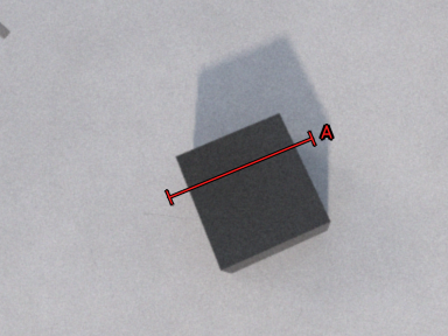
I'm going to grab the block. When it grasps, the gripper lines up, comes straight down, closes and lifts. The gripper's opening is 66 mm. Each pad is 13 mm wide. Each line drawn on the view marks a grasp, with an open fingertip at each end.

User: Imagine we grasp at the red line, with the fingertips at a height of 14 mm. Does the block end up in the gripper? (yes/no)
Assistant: yes
